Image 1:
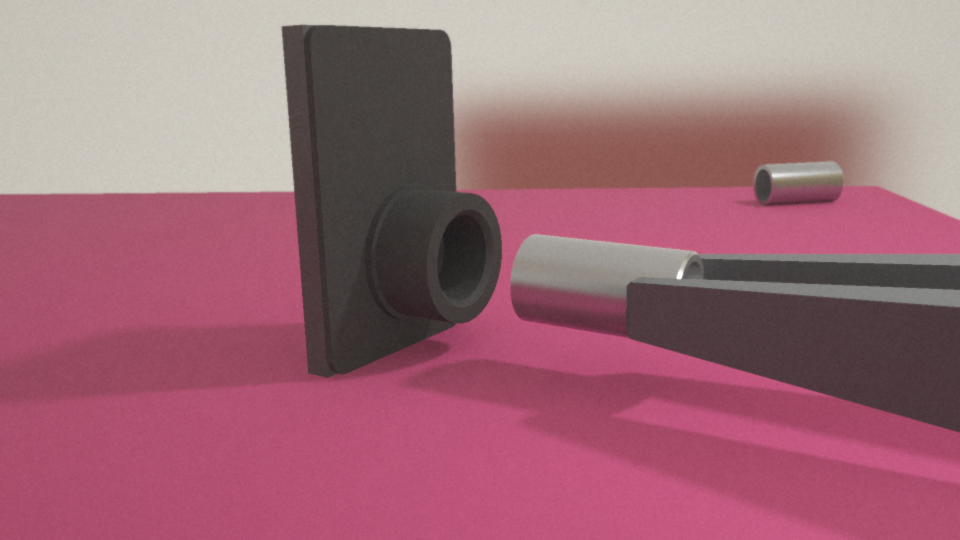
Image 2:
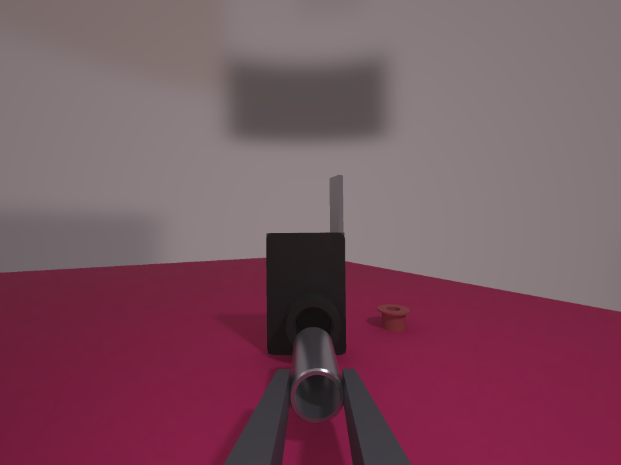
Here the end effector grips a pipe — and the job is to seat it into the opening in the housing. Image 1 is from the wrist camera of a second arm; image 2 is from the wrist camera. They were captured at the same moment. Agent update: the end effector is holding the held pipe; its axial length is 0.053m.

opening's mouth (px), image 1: (466, 258)
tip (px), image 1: (531, 277)
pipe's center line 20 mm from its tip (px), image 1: (587, 285)
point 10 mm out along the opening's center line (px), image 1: (491, 261)
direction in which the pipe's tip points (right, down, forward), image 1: [-0.86, -0.12, 0.50]
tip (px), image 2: (313, 346)
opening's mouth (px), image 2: (313, 327)
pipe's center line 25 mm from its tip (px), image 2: (314, 366)
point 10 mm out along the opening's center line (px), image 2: (313, 332)
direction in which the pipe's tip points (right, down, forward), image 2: [-0.03, -0.02, 1.00]
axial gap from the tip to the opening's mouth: 25.7 mm
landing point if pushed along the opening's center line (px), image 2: (313, 332)
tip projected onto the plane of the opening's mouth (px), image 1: (467, 269)

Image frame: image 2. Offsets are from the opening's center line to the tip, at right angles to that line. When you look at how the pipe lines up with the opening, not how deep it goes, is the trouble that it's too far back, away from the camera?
Yes

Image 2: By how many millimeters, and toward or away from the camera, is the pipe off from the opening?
3.8 mm away from the camera.

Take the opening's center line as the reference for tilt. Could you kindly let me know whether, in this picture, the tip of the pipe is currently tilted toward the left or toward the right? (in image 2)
The tip is tilted toward the left.

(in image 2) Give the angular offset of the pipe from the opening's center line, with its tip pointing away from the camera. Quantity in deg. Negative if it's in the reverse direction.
-1

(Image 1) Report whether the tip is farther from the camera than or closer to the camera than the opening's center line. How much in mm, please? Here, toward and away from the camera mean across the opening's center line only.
0.8 mm farther

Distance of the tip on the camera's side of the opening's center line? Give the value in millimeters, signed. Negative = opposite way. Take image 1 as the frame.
-0.8

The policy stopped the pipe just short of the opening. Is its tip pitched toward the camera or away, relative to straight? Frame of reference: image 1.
Its tip is pitched toward the camera.

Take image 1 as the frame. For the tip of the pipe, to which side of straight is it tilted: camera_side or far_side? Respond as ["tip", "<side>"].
["tip", "camera_side"]
